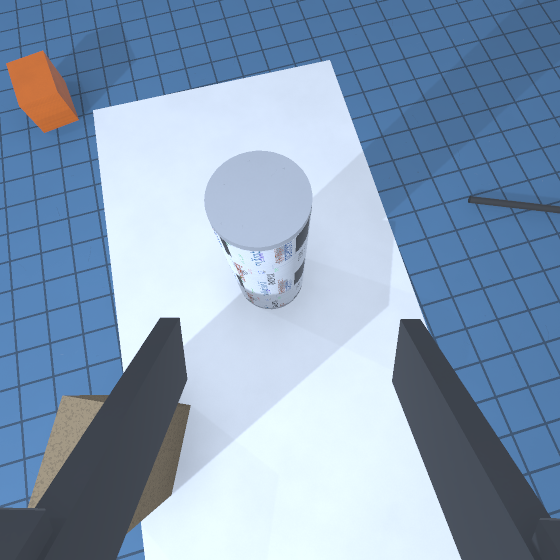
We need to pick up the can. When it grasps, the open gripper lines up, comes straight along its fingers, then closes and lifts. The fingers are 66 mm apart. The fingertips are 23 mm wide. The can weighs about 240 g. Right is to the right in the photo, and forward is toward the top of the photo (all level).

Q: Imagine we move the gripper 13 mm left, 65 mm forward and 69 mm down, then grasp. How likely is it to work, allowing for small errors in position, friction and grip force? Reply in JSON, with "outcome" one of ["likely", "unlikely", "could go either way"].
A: {"outcome": "likely"}

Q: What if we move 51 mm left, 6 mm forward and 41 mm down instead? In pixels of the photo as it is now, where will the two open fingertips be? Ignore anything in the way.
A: (93, 345) and (246, 346)

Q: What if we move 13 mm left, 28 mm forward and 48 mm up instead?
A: (74, 190) and (380, 189)

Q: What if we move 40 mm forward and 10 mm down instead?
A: (199, 242) and (377, 242)

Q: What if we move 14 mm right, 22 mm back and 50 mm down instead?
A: (244, 413) and (400, 415)
